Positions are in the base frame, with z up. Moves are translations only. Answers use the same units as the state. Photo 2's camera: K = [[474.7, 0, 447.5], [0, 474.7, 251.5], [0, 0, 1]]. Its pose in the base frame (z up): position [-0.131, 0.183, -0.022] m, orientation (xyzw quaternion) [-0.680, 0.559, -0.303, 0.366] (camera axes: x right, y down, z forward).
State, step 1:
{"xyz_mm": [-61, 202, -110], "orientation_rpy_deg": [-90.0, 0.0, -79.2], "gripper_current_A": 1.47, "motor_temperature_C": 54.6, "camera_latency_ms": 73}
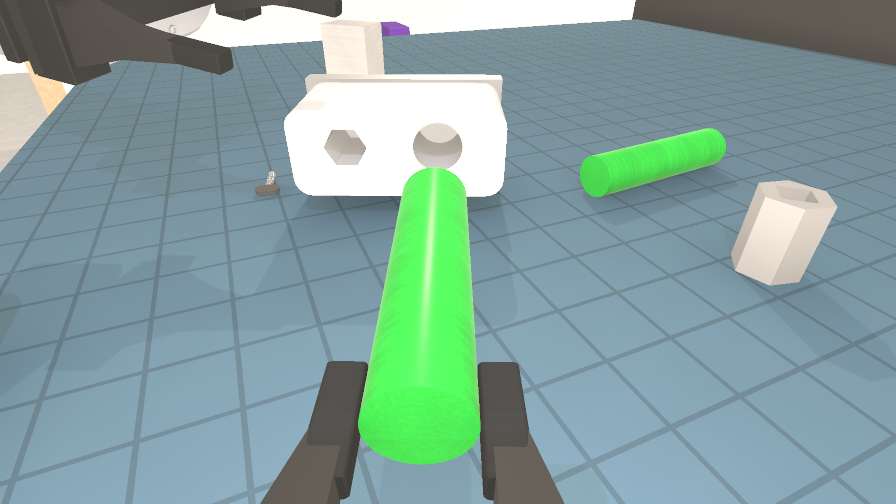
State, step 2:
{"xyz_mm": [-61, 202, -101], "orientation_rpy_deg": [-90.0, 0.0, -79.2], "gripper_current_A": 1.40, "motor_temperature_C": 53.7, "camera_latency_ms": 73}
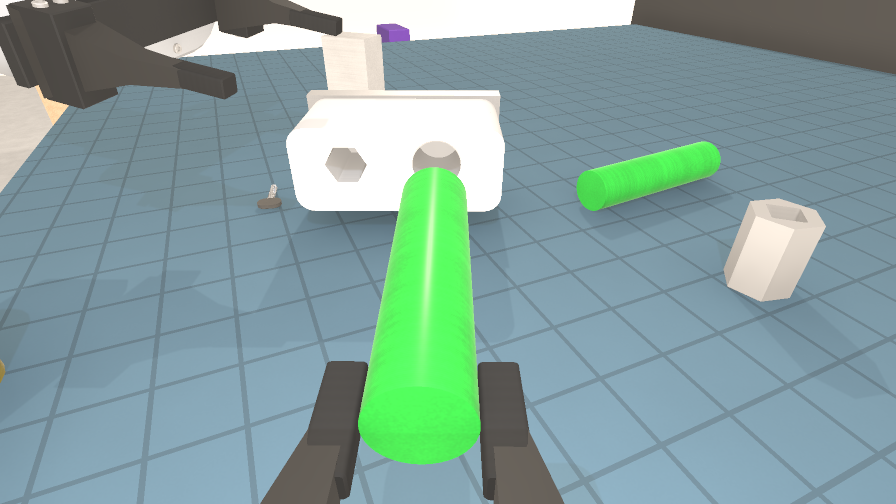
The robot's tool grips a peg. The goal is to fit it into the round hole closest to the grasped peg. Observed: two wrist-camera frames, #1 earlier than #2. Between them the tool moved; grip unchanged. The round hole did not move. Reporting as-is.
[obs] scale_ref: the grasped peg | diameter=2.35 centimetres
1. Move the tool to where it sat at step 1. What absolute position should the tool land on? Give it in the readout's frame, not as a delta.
[-61, 202, -110]
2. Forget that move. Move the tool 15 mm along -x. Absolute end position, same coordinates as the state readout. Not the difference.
[-76, 202, -101]
